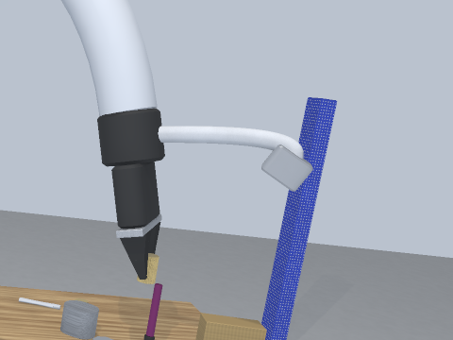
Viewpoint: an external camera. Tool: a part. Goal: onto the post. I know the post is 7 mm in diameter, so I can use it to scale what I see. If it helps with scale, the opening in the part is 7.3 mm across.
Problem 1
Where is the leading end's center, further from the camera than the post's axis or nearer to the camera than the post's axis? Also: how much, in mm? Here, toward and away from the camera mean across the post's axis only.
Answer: Hard to tell from this view: probably between 11 mm nearer and 3 mm further. I'd look again from closer, or from another side.

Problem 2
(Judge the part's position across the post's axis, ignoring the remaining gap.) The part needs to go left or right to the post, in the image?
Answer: Right

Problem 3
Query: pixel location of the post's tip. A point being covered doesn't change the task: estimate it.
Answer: [158, 284]

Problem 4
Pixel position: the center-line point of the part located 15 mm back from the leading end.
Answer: [148, 264]

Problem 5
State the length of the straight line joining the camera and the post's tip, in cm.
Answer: 57.9 cm

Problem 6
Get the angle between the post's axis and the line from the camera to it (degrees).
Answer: 74

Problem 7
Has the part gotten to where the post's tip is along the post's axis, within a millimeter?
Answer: yes

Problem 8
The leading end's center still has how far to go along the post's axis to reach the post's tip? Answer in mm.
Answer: 0 mm

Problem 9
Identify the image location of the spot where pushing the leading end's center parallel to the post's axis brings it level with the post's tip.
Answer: [145, 281]

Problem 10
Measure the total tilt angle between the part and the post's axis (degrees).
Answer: 1
